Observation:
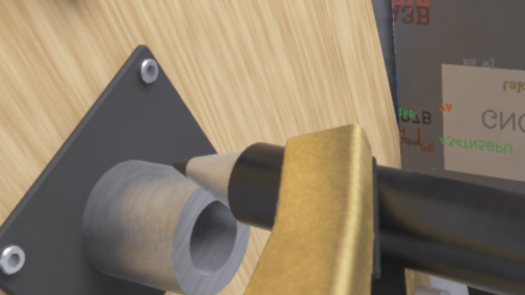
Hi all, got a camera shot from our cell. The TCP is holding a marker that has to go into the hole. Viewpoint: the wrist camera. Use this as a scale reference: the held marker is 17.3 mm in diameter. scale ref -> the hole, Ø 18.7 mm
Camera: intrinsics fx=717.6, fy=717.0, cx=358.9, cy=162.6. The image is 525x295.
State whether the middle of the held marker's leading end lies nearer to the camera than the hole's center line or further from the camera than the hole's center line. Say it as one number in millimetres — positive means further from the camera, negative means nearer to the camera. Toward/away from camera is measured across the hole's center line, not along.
-22
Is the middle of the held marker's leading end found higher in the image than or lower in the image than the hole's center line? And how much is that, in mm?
higher, 15 mm
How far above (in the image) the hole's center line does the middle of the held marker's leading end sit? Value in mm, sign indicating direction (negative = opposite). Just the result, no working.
15
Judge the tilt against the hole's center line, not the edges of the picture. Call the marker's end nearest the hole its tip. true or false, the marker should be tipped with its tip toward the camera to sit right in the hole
true
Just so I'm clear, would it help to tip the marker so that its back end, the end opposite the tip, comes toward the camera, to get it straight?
No
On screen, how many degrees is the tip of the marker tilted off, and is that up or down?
3°, up
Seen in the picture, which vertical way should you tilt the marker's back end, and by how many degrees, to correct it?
Up, 3°
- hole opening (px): [214, 237]
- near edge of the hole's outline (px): [191, 234]
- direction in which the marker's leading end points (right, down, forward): [-0.85, -0.17, 0.50]
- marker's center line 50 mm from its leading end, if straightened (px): [381, 200]
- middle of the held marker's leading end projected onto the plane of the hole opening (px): [171, 163]
